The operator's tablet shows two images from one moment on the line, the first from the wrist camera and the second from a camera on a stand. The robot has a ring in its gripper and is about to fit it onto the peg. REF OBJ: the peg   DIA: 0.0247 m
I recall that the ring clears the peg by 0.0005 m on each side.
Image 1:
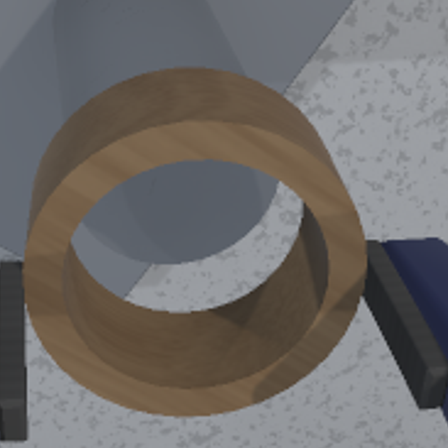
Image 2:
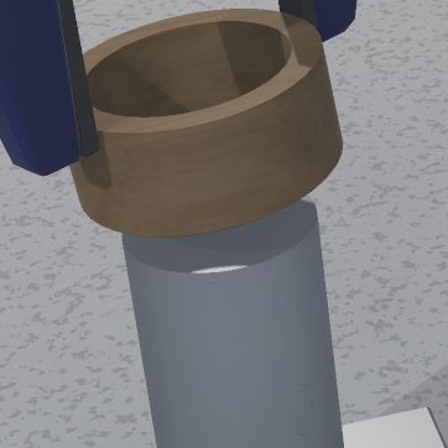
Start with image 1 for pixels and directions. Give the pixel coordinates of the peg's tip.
[176, 174]

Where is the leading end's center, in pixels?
[185, 212]

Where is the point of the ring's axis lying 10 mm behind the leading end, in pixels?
[193, 259]

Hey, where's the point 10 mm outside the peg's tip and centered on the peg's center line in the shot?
[189, 220]

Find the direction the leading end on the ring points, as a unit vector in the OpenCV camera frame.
[0.04, -0.43, 0.90]

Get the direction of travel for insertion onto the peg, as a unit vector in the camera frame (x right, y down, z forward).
[-0.04, -0.47, 0.88]

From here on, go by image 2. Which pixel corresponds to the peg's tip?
[220, 222]

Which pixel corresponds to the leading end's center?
[212, 168]

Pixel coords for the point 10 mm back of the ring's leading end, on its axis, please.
[195, 97]

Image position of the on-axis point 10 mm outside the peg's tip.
[210, 153]

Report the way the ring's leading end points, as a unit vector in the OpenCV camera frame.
[0.13, 0.88, 0.46]

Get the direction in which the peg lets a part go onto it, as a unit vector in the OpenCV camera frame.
[0.05, 0.90, 0.44]

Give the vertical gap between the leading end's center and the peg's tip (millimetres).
8.0 mm

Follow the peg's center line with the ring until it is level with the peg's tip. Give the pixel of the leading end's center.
[220, 223]

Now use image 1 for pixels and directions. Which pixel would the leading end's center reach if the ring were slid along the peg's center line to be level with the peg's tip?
[174, 176]

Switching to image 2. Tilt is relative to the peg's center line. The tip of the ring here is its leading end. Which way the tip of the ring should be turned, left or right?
It should be turned to the left.

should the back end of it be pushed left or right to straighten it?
right

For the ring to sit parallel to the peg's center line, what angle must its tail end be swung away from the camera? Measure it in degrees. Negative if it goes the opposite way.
0
